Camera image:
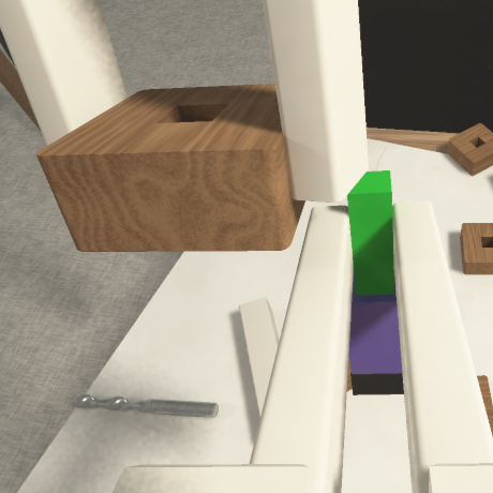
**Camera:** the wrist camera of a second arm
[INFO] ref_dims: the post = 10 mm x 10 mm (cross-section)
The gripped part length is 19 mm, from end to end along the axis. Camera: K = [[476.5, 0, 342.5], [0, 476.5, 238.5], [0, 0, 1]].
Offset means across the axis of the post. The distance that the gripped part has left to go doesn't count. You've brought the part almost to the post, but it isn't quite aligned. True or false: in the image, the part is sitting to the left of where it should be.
True

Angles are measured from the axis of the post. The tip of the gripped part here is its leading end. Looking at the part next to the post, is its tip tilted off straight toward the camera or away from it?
Its tip is tilted off toward the camera.

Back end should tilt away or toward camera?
toward

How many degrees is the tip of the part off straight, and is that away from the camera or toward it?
4.3°, toward the camera

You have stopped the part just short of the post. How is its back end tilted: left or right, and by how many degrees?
Right, 1.7°

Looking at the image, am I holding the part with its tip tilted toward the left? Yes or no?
Yes

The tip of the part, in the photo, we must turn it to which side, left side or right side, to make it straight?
right

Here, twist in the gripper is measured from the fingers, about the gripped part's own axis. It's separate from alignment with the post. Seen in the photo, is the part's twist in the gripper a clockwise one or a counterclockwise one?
It's a counterclockwise twist.

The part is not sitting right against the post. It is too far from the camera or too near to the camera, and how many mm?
Too near to the camera, by 4.0 mm.

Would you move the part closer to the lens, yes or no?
No

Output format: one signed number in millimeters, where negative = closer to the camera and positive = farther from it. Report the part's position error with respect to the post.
-4.0

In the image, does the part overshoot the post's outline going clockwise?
Yes.
